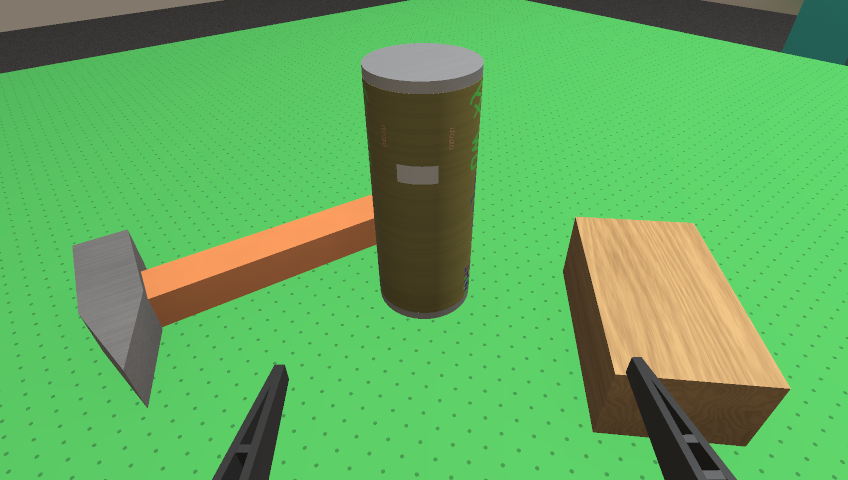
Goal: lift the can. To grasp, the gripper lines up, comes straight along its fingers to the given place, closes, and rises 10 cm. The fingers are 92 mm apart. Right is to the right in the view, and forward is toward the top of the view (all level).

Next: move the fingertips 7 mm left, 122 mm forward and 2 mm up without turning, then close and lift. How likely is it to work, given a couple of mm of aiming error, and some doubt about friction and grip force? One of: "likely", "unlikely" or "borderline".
borderline
